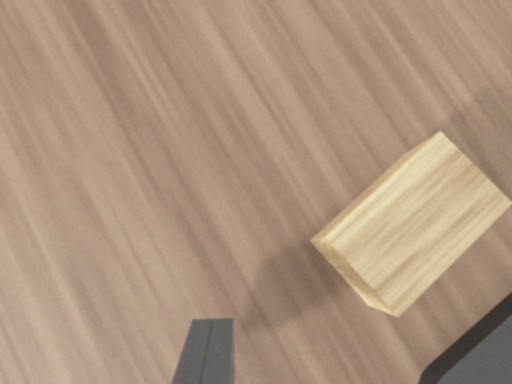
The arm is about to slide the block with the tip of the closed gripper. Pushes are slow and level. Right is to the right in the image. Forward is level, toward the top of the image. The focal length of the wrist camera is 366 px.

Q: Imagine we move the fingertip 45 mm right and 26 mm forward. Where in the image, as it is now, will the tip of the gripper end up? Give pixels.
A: (365, 253)

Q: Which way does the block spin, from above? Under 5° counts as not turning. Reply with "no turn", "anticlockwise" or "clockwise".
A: no turn

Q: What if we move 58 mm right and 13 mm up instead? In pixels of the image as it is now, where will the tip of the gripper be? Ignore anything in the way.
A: (433, 355)

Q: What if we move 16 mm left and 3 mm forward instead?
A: (160, 334)
